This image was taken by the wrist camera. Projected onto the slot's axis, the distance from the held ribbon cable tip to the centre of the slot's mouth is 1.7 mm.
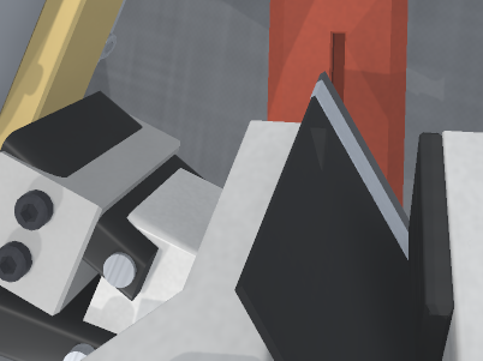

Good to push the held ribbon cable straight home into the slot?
Not yet. Turn the held ribbon cable 30.9 degrees clockwise, as seen from its rear end. Shift the held ribbon cable 4.0 mm left and 2.3 mm towards the camera. Then guide it straight in.

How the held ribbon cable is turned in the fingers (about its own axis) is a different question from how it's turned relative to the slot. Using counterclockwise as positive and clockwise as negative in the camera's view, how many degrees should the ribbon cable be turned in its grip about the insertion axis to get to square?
-31.9°

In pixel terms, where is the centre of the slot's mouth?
x=336, y=122

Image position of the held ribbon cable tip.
x=366, y=149

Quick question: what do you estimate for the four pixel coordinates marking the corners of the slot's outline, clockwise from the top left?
x=332, y=33, x=345, y=33, x=340, y=211, x=328, y=211

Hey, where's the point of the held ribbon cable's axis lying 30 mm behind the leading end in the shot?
x=354, y=307

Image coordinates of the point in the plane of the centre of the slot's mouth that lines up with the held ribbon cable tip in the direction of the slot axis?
x=366, y=144
